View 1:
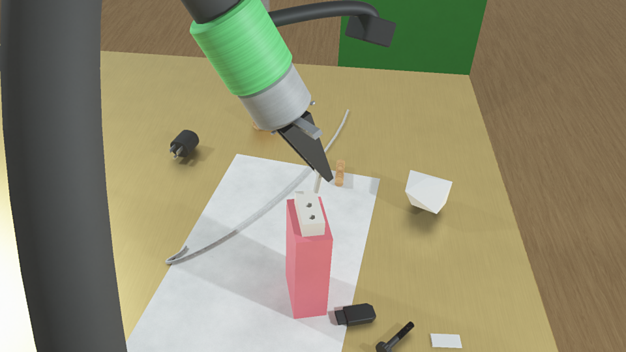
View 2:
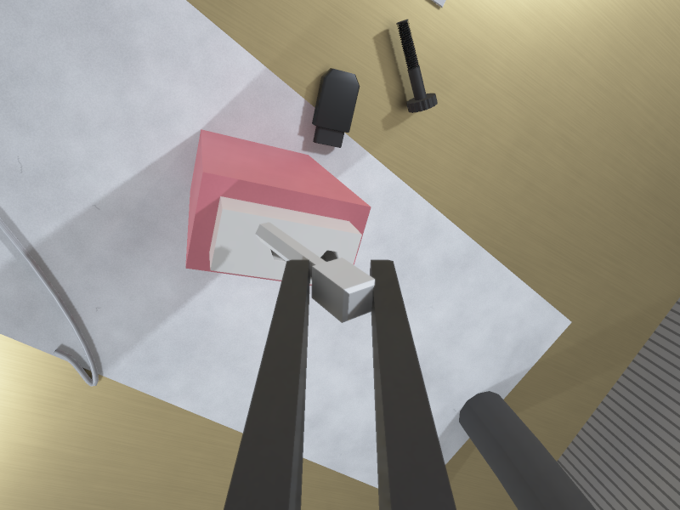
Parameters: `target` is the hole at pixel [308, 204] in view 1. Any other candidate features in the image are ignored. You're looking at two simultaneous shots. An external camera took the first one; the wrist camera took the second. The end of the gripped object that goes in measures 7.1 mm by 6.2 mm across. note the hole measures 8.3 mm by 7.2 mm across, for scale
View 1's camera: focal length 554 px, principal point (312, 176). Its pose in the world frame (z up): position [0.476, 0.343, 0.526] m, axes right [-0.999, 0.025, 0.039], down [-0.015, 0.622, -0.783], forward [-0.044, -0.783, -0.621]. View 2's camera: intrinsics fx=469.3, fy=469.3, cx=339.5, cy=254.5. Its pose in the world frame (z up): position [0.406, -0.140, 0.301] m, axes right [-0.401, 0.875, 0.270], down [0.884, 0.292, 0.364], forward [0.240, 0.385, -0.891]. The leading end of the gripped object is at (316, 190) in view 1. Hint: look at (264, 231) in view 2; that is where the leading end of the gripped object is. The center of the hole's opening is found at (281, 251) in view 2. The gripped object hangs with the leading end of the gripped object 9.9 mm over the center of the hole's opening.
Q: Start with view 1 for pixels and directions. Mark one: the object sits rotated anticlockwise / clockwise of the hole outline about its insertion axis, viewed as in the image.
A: anticlockwise
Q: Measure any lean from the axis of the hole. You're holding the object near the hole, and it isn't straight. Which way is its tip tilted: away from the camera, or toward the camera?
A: away
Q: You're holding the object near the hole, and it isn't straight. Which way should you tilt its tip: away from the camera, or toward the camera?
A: toward
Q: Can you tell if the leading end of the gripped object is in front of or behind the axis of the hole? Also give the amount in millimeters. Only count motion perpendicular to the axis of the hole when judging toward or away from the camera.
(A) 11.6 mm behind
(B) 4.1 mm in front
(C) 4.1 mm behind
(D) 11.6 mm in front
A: A
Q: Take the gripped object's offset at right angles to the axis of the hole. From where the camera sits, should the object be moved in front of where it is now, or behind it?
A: in front
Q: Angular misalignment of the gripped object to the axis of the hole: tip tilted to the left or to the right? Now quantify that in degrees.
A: 5 degrees left
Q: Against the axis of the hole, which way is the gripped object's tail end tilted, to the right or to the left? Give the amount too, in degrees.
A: 5 degrees right
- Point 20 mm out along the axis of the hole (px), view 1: (309, 190)
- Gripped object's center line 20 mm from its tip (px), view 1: (318, 181)
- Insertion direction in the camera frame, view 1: [-0.04, 0.78, 0.62]
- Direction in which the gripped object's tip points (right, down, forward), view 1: [-0.11, 0.51, 0.85]
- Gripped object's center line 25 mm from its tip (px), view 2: (304, 260)
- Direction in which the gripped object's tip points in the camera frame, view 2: [-0.59, -0.39, 0.71]
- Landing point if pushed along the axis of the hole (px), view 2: (260, 222)
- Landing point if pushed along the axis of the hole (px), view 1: (316, 198)
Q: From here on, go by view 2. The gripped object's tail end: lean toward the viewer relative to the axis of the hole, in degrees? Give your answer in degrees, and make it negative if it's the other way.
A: -12
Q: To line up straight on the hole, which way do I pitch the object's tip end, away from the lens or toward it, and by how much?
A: Away from the lens, 12°
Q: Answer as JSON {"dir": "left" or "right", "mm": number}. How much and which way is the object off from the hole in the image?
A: {"dir": "left", "mm": 2.7}
